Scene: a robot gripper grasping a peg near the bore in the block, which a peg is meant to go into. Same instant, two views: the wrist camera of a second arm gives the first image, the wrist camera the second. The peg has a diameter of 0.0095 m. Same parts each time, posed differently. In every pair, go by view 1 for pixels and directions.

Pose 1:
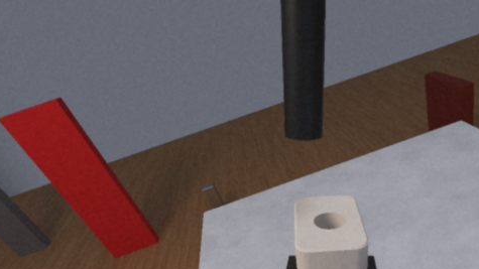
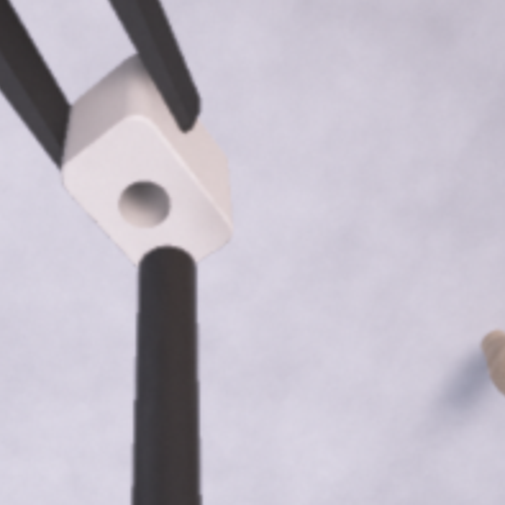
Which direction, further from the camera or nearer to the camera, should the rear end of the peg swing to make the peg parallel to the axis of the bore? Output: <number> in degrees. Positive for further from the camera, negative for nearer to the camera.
-5.4

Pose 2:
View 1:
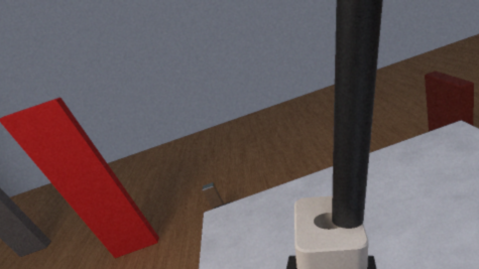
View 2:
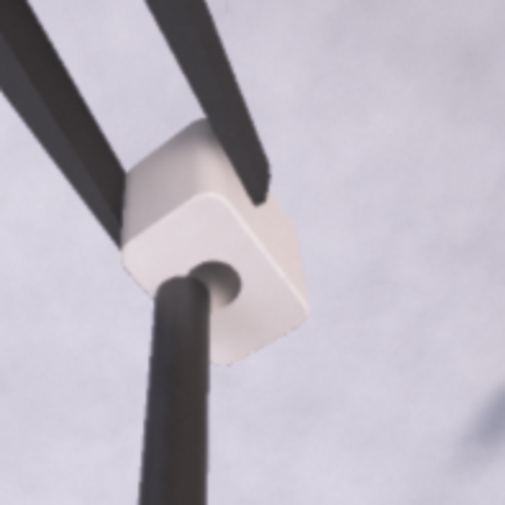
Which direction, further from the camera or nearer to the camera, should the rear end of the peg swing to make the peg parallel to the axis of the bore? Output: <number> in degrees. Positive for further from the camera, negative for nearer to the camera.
0.3
